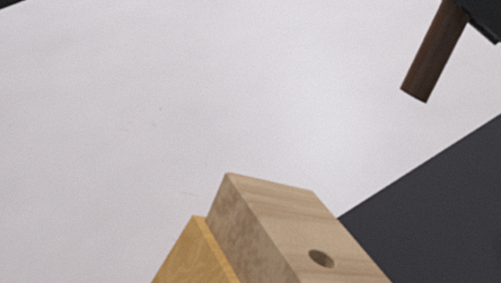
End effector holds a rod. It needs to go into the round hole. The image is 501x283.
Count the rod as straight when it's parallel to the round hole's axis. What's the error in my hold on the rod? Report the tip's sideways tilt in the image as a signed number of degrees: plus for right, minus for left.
2°

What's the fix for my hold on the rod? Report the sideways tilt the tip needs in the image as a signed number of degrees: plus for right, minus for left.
-2°

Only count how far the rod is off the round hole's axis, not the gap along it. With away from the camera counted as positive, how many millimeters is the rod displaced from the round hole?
3 mm

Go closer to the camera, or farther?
Closer.

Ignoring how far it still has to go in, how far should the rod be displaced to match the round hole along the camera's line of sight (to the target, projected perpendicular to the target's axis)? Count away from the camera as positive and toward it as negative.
-3 mm
